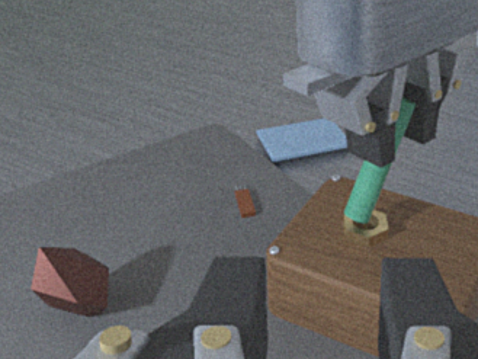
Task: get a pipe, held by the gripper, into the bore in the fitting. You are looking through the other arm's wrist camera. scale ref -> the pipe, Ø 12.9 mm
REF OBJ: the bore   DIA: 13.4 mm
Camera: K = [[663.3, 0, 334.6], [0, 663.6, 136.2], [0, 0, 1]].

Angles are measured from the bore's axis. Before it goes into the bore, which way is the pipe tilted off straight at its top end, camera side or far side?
Far side

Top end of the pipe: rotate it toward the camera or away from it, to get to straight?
Toward

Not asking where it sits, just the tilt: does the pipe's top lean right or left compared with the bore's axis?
Right

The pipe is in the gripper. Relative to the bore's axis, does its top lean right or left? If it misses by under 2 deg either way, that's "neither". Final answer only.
Right

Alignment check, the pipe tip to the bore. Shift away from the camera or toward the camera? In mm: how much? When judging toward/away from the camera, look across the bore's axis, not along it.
Away, 4 mm

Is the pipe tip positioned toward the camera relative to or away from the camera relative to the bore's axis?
Toward
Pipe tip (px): (356, 216)
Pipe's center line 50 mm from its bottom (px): (393, 122)
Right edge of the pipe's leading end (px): (368, 221)
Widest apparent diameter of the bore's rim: 27 px
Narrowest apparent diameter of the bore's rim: 17 px
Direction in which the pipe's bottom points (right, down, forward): [-0.34, 0.91, 0.24]
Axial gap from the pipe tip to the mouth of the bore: 6 mm
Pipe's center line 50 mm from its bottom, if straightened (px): (361, 128)
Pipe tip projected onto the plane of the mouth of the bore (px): (355, 226)
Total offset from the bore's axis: 6 mm
